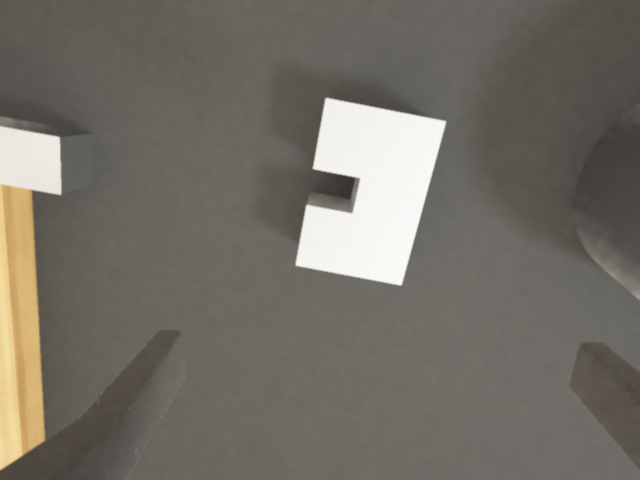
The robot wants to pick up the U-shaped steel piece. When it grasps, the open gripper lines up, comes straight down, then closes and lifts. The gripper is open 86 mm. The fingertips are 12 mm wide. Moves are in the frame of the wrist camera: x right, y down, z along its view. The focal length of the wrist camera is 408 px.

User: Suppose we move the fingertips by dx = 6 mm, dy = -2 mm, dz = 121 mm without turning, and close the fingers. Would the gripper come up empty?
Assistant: Yes.
